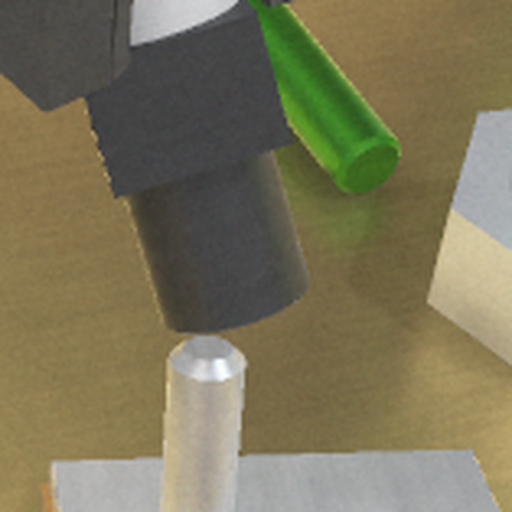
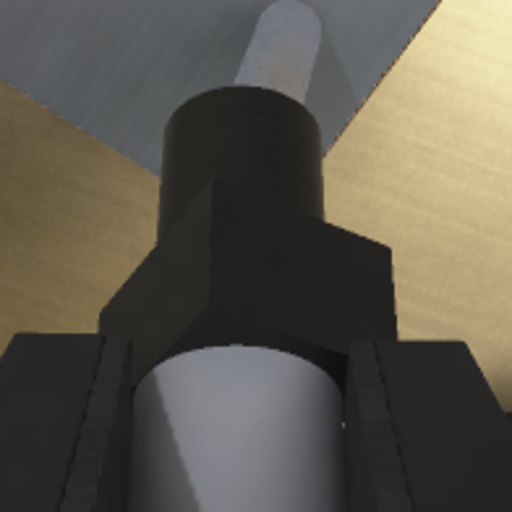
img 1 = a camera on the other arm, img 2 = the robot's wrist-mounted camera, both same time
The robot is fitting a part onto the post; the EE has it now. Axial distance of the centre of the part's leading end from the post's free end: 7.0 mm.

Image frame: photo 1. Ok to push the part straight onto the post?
No. Tilt the part's tail end 19° right and 10° to the near side, pivoting on its leading end. Shift the part 0.002 m left and 0.003 m to the far side. Then guide it straight on.
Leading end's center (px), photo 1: (236, 303)
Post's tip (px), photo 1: (207, 347)
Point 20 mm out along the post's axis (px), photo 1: (220, 166)
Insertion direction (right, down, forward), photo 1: [-0.01, 0.86, 0.51]
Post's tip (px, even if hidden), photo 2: (252, 143)
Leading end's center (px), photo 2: (242, 140)
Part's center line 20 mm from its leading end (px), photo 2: (239, 316)
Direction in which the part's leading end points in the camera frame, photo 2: [0.03, -0.74, 0.67]
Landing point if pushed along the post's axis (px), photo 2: (253, 108)
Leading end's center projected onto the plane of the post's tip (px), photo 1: (231, 364)

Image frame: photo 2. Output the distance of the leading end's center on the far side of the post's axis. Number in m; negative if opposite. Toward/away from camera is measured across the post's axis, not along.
-0.004

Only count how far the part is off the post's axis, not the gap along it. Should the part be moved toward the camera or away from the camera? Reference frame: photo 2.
away from the camera
